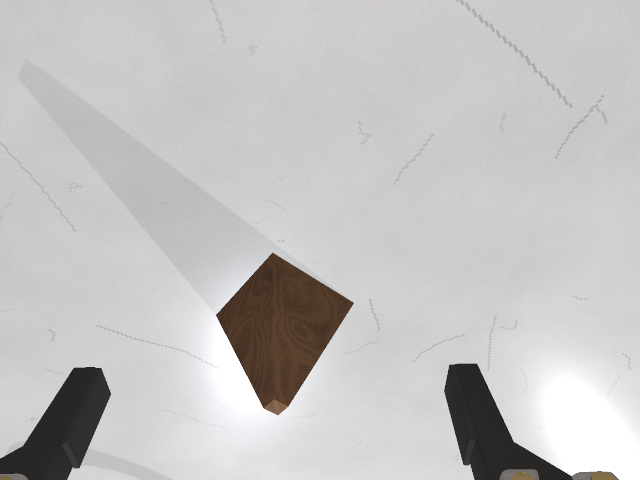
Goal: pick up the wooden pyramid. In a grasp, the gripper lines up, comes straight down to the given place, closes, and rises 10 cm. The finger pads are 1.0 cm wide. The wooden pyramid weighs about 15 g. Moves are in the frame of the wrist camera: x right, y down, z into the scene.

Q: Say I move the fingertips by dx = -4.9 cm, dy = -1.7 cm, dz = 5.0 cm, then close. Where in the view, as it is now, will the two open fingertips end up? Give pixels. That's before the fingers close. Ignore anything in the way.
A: (29, 292) and (270, 290)

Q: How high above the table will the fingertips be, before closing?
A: 0.7 cm

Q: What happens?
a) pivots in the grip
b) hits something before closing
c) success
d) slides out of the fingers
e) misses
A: b

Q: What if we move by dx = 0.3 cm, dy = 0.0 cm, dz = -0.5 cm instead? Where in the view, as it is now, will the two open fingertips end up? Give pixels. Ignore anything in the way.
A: (111, 387) and (466, 383)
